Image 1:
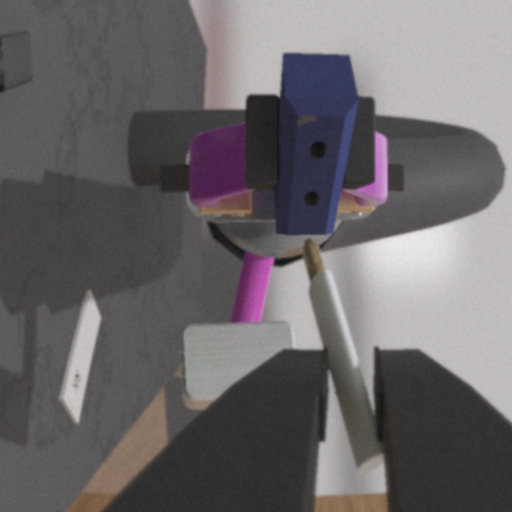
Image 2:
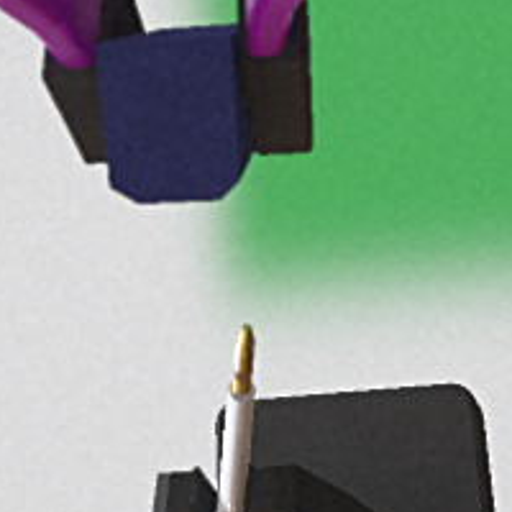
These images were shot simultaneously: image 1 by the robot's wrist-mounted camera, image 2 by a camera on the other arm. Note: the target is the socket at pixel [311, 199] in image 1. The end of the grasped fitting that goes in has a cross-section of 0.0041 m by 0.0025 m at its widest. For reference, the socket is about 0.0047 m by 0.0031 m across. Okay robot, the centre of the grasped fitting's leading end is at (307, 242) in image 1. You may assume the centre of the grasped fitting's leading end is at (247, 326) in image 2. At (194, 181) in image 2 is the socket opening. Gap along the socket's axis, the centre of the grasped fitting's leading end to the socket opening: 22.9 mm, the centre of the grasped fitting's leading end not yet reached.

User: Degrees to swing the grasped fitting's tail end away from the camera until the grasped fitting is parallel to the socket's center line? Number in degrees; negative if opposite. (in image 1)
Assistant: -1
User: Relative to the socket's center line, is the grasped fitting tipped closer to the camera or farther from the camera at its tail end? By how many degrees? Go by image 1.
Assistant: 1° farther
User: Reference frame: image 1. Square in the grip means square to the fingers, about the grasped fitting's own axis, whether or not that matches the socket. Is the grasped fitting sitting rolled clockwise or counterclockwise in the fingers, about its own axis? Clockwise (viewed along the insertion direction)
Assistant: clockwise
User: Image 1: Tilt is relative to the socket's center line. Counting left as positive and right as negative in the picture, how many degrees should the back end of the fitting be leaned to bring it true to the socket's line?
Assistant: 9°
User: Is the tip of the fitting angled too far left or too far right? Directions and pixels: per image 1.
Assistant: Too far left
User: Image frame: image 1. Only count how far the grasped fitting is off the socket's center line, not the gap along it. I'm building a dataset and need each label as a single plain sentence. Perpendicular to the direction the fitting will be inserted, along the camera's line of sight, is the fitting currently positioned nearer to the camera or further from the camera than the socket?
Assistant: It is positioned nearer to the camera.
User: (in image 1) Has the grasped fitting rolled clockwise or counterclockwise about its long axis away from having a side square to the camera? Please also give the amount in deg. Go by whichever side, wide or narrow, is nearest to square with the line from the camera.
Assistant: 18° clockwise
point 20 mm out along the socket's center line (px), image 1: (319, 276)
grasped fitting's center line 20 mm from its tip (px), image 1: (337, 345)
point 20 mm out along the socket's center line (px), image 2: (206, 343)
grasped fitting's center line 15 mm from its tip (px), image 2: (238, 429)
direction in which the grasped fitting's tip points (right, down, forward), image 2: [0.08, -0.98, -0.21]
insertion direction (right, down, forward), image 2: [-0.07, -0.98, -0.18]
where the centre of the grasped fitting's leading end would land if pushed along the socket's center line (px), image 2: (236, 159)
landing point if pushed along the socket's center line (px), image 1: (299, 148)
